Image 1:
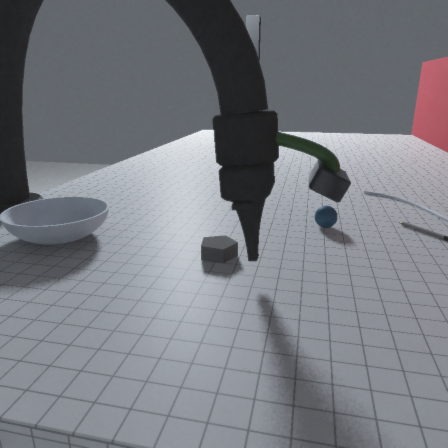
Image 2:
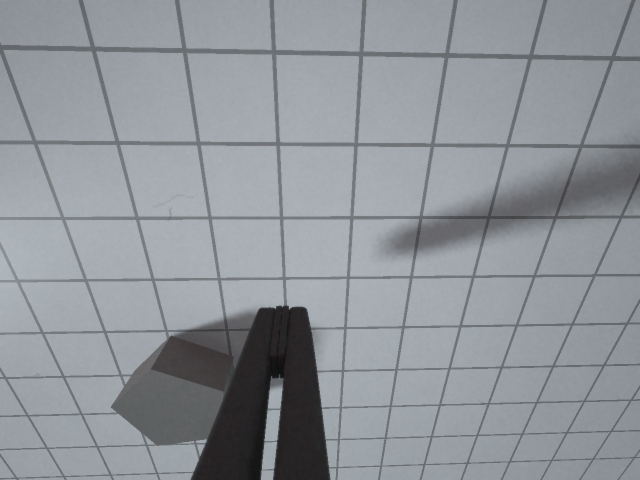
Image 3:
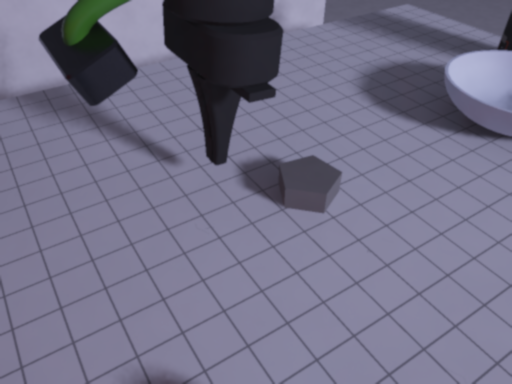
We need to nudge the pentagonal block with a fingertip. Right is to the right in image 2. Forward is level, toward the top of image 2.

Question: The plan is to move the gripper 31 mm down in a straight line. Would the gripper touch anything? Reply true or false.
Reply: true
